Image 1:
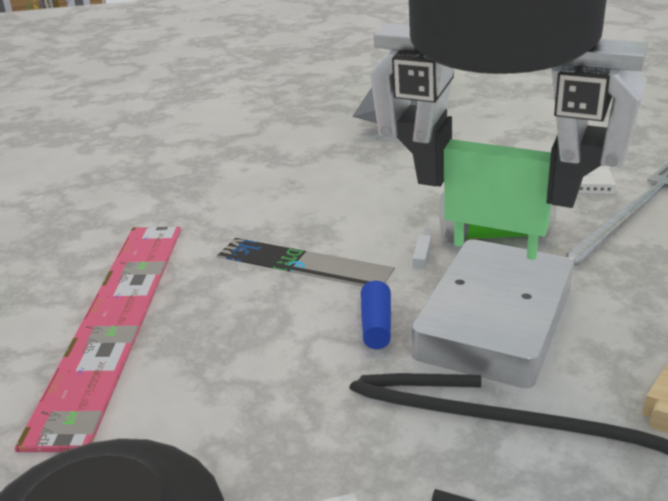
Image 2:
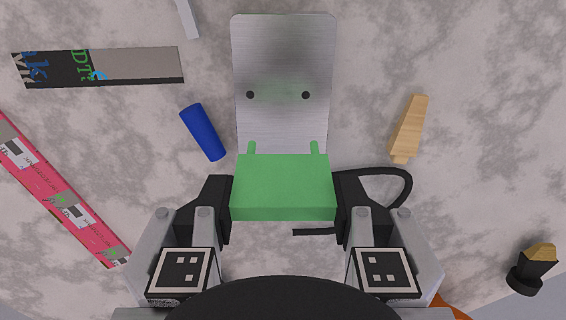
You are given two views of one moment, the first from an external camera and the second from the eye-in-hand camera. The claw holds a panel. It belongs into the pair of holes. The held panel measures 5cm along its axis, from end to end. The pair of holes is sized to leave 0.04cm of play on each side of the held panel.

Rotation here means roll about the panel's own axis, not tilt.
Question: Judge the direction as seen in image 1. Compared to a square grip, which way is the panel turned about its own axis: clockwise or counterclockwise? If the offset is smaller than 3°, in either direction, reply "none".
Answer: none
